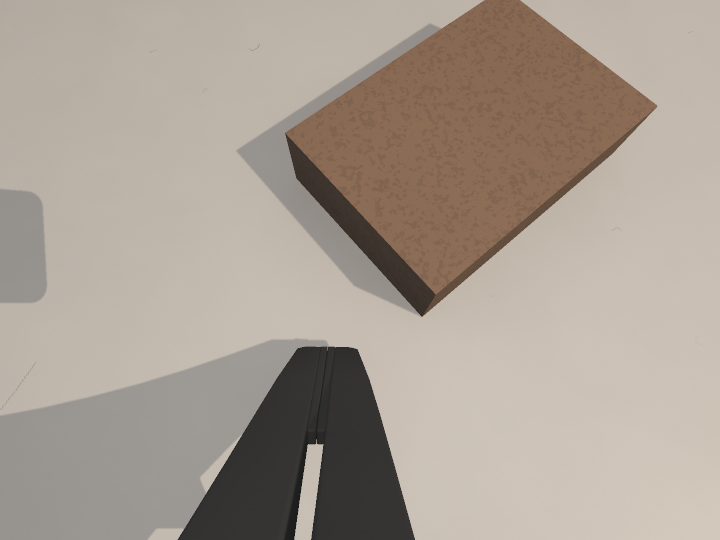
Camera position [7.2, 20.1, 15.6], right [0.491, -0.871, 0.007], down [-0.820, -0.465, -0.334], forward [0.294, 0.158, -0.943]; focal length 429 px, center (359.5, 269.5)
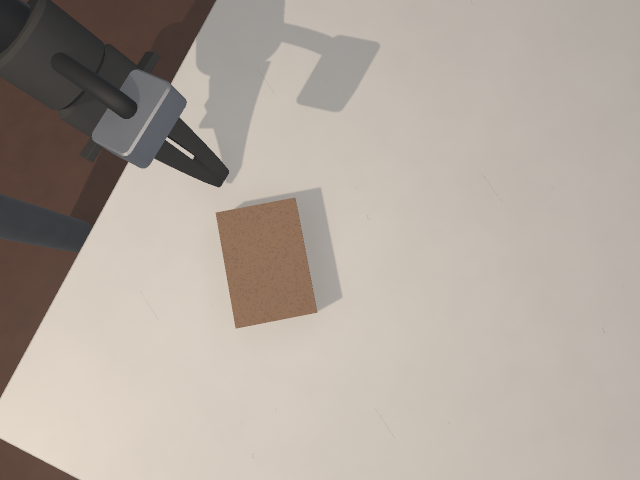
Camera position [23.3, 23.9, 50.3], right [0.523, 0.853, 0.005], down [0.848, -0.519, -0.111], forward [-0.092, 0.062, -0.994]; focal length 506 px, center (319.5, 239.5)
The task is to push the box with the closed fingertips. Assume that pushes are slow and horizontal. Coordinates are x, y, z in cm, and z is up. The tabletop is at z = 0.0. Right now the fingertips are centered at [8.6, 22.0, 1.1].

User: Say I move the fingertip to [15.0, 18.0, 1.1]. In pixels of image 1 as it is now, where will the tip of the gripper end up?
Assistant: [514, 253]

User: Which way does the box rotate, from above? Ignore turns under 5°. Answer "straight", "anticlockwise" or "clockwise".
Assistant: anticlockwise

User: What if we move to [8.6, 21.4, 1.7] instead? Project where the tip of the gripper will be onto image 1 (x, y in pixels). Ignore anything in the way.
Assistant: [343, 358]

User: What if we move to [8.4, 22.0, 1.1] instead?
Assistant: [325, 356]

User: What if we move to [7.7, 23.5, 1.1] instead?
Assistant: [275, 355]

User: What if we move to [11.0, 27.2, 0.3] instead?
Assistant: [247, 235]
